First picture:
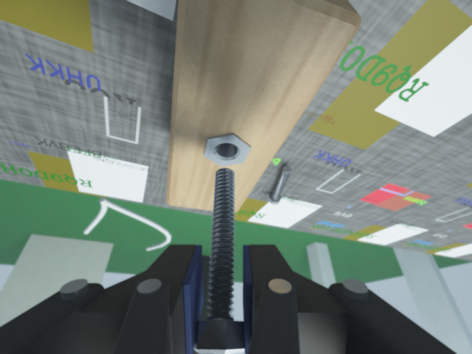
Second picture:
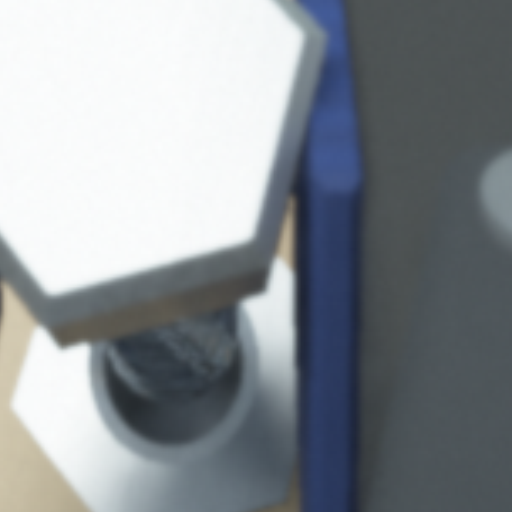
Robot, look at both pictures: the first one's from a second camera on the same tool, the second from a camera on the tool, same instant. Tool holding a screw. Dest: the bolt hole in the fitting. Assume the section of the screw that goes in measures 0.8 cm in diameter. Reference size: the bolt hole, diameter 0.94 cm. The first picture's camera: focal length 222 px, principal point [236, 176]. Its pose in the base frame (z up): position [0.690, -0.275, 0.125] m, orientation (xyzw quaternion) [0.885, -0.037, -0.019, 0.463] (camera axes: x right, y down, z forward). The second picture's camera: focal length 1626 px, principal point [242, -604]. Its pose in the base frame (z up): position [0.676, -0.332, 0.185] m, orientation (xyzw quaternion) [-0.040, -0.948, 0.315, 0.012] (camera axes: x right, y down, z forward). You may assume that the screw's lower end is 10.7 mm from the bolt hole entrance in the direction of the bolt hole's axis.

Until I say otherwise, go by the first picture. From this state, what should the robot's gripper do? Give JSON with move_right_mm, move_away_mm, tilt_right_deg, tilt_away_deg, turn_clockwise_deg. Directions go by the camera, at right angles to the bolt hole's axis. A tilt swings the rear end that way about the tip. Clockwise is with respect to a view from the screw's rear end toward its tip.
{"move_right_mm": 0.4, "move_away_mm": -0.5, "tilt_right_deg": 0, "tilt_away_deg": 0, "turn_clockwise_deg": 0}
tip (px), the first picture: [225, 173]
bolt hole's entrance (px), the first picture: [226, 152]
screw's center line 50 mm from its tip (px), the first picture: [220, 322]
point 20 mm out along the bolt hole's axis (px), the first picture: [225, 192]
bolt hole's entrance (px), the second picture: [172, 360]
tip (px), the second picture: [174, 329]
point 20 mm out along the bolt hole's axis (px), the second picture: [160, 314]
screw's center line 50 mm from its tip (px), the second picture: [127, 130]
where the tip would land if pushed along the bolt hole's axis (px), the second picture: [180, 352]
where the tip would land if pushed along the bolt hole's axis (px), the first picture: [225, 152]
